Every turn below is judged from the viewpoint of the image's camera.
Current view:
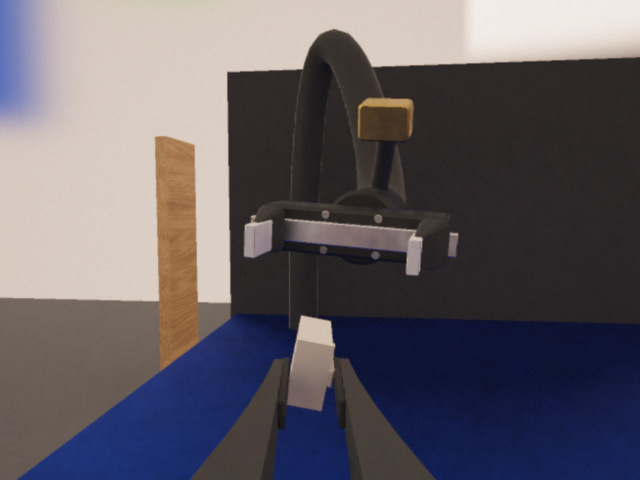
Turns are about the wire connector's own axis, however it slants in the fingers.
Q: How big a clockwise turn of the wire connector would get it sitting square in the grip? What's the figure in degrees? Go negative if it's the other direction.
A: -11.4

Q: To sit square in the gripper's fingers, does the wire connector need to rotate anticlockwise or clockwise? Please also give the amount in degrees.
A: 11.4° anticlockwise
